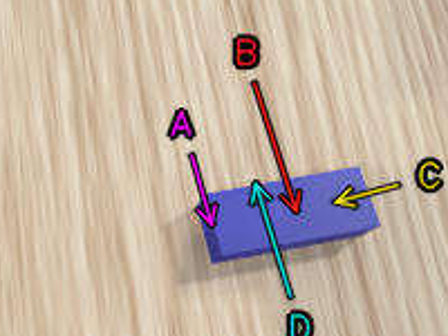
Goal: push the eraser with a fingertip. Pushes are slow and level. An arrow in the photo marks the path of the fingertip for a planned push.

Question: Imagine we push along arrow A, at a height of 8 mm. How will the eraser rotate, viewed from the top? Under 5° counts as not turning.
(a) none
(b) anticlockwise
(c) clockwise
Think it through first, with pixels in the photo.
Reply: The push goes from (191, 154) to (211, 224).
In the photo, it goes mostly down.
The center of mass is at (285, 215).
The push's line passes left of the center of mass.
Pushing down, left of the center of mass, turns it counterclockwise.
Answer: b
